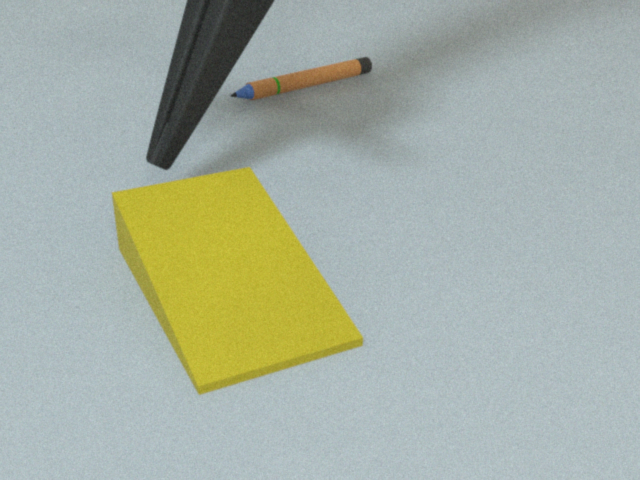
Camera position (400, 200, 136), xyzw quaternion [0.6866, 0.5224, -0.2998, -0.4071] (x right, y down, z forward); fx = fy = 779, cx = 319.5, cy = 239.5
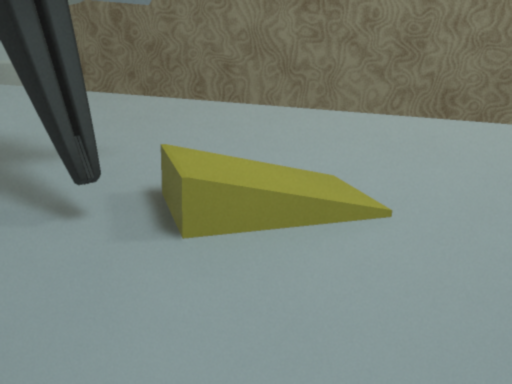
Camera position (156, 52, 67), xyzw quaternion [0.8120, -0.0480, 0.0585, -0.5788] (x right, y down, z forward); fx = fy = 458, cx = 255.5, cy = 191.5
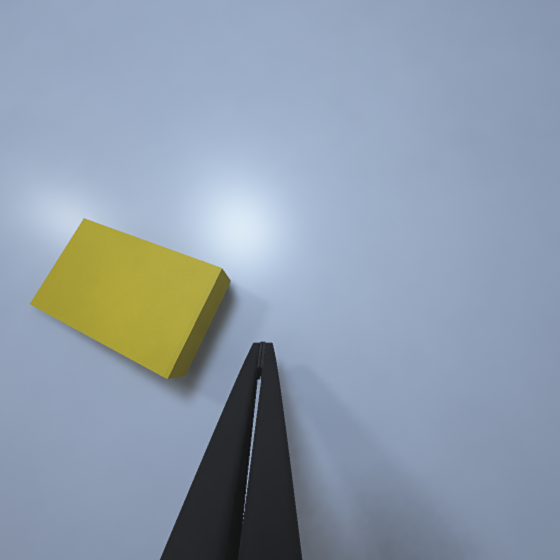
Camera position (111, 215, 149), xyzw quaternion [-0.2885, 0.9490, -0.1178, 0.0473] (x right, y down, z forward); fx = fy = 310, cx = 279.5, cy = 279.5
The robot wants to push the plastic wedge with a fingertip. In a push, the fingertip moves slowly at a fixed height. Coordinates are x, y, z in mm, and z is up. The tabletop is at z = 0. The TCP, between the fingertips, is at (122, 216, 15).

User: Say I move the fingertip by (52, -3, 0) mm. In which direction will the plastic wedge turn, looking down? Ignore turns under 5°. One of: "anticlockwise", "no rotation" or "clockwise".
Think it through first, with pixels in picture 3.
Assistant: The push goes from (263, 347) to (173, 276).
In picture 3, it goes mostly left.
The center of mass is at (145, 298). Projected to the push's height, it's at (137, 295).
The push's line passes above the center of mass.
Pushing left, above the center of mass, turns it counterclockwise.
Answer: anticlockwise

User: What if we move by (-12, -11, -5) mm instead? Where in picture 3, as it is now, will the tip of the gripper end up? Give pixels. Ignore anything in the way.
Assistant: (301, 341)
